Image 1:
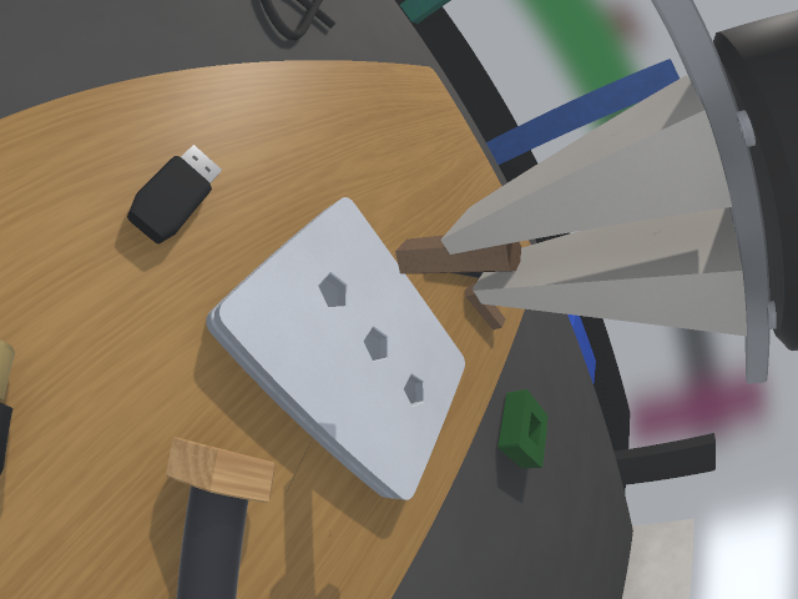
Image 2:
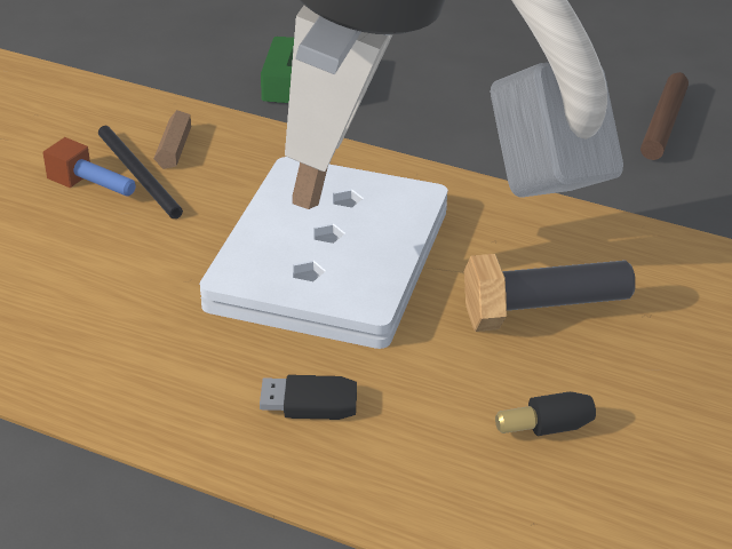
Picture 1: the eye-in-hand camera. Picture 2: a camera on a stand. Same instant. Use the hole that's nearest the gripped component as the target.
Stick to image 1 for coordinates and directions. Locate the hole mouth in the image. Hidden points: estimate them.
(334, 291)

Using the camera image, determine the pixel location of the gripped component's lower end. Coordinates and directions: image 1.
(406, 258)

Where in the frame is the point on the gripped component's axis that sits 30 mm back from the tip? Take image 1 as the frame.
(499, 252)

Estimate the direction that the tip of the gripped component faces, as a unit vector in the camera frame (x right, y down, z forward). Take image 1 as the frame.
[-0.78, -0.02, 0.63]

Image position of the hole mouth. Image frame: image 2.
(307, 271)

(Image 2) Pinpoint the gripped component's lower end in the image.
(304, 202)

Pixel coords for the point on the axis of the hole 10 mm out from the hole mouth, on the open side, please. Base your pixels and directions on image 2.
(307, 251)

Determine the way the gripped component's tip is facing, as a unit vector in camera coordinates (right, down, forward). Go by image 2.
[-0.23, 0.86, 0.46]

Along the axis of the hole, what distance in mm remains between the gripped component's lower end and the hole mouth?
33.6 mm

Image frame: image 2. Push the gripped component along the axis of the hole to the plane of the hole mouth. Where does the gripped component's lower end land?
(305, 270)

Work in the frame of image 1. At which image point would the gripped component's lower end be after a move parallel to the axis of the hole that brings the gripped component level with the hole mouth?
(336, 289)

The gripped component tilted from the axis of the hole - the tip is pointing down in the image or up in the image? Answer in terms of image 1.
up

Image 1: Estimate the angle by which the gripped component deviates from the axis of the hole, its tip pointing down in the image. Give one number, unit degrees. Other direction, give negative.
-16
